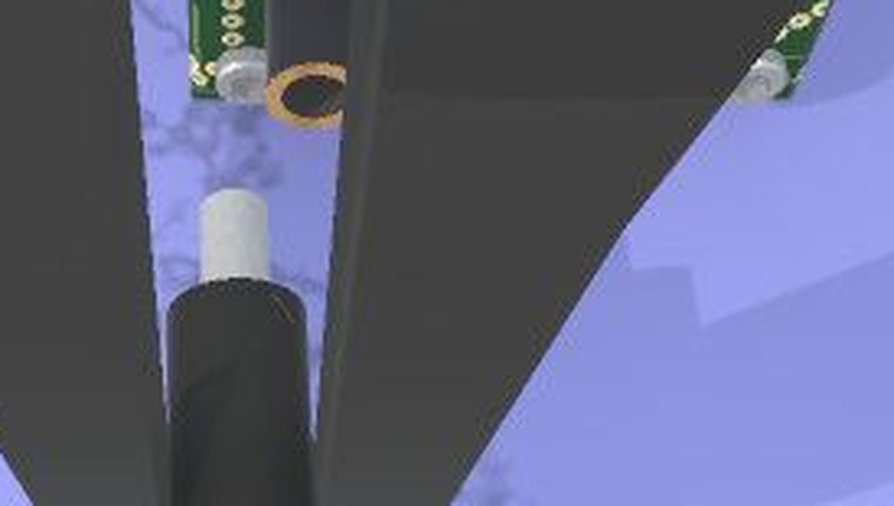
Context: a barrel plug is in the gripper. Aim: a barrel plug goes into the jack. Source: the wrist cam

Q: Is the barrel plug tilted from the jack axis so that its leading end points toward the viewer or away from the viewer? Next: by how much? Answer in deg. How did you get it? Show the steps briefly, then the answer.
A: Leading end at (233, 201)
20 mm back along its center line: (239, 416)
If it were straight, that would be at (233, 417)
The difference has a component of 1.0 px toward the viewer
At about 6.12 px/mm, that's 1.0 / 6.12 = 0.2 mm
Its tail end leans asin(0.2 / 20) = 1° that way, so its leading end points away from the viewer
Answer: 1 deg away
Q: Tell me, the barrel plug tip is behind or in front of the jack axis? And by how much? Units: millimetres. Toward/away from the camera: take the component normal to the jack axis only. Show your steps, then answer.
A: Leading end at (233, 201), jack at (315, 96)
Gap along the axis ≈ 12.0 mm
Pushed straight in, it lands at (233, 83)
Its miss has a component of 15.1 px toward the viewer
Scale that way ≈ 7.5 px/mm
Offset = 15.1 / 7.5 = 2.0 mm
Answer: 2.0 mm in front
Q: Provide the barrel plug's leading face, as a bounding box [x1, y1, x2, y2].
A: [210, 187, 256, 214]
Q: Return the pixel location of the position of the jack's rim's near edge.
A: (316, 74)
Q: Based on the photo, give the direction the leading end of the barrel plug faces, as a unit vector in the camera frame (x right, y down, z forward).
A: [-0.02, -0.91, 0.42]
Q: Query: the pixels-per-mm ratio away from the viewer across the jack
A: 7.4
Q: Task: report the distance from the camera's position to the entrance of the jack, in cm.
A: 15.7 cm
